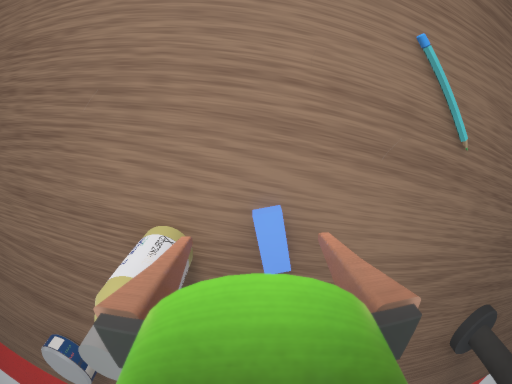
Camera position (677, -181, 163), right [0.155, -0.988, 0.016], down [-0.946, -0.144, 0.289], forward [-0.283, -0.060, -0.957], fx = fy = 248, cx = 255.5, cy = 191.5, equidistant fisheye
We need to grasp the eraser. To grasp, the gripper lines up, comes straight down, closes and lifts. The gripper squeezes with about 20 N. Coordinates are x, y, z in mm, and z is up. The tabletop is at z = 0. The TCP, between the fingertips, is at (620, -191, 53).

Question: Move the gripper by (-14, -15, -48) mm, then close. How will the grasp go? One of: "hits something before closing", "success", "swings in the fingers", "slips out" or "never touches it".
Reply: success

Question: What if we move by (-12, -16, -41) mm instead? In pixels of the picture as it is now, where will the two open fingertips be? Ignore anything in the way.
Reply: (228, 231) and (321, 227)

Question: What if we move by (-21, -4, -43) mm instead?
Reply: (209, 238) and (301, 235)

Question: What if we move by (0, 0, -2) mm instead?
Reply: (193, 238) and (316, 234)
